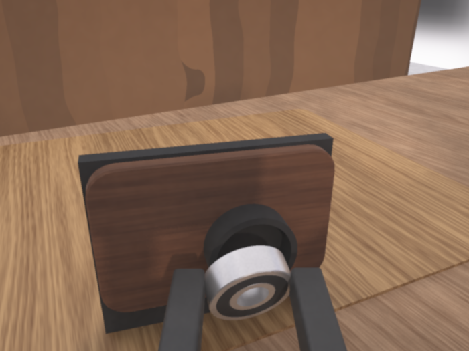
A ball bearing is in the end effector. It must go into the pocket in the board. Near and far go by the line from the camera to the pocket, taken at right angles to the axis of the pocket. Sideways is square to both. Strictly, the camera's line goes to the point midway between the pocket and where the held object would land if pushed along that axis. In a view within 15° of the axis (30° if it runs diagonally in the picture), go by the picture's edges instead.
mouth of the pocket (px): (254, 258)
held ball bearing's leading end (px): (244, 272)
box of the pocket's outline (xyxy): [216, 224, 291, 289]
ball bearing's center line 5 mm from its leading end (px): (249, 286)
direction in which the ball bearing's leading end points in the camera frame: [-0.29, -0.67, 0.68]
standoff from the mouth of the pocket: 0.0097 m
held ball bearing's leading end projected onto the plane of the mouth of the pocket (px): (235, 253)
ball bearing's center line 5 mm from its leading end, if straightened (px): (249, 282)

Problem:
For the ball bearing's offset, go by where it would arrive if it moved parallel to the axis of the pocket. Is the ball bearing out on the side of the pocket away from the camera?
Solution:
No

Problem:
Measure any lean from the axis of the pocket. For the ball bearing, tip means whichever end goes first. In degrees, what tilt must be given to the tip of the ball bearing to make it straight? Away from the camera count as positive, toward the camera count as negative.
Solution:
+18°

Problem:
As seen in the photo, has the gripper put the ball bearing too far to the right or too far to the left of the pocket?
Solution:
It has put it too far to the left.

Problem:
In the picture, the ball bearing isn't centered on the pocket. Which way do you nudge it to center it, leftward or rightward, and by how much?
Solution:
Rightward, 5.0 mm
